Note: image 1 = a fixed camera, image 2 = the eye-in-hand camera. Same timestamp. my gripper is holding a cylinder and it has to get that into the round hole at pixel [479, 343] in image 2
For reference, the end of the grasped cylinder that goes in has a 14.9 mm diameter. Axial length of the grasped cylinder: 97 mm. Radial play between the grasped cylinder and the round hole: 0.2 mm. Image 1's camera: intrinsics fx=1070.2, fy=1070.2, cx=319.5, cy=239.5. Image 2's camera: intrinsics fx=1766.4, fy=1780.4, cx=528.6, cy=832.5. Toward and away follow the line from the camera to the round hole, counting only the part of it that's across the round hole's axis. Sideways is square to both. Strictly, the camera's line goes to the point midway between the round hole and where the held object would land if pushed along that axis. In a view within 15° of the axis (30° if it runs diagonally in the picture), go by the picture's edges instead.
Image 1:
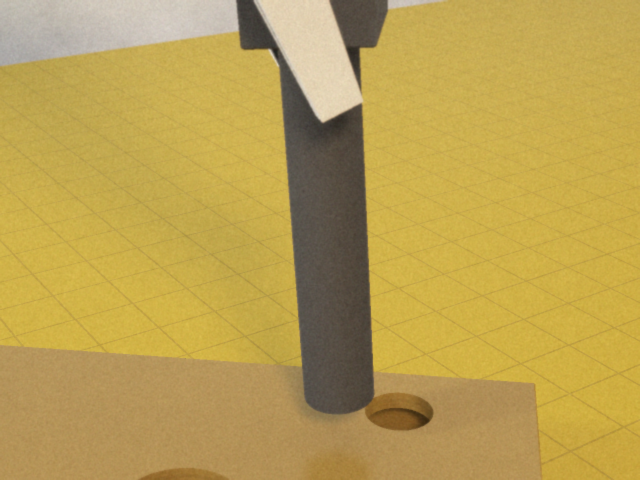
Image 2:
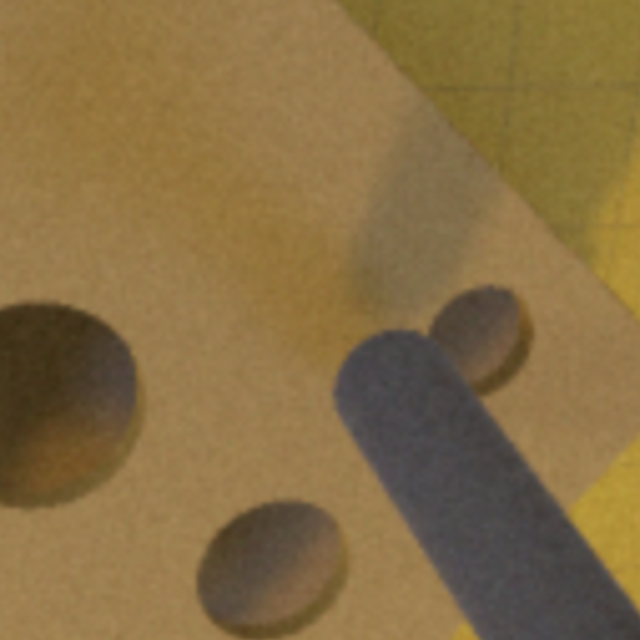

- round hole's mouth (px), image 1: (399, 411)
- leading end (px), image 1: (339, 393)
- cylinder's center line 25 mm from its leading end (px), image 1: (333, 290)
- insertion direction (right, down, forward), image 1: [0.00, 0.91, 0.41]
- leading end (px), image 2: (392, 387)
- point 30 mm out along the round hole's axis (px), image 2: (584, 455)
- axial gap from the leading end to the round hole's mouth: 9.9 mm
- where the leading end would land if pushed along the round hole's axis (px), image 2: (362, 351)
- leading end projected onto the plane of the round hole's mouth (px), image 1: (339, 433)
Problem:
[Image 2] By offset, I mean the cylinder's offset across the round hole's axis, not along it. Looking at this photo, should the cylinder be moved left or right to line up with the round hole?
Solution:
It should be moved right.
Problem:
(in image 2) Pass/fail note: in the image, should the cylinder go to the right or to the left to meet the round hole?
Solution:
To the right
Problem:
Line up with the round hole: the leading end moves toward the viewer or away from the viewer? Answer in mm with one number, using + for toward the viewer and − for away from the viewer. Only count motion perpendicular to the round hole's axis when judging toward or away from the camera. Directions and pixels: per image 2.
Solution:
-11.1
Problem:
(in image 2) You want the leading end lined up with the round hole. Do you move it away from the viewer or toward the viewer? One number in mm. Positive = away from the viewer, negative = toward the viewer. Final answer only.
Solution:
+11.1
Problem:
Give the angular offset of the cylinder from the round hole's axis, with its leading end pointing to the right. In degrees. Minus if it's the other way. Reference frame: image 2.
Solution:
+3
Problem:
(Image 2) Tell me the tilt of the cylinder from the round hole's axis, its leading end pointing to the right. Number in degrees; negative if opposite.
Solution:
+3
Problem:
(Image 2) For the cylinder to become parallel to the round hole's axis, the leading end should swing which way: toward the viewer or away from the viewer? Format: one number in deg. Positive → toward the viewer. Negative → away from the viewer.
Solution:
+3
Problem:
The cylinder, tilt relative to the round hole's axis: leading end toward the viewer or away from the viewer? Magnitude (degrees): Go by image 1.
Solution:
2 deg away
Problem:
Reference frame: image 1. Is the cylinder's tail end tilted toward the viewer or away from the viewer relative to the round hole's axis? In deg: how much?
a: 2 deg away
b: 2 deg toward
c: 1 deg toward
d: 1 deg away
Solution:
b
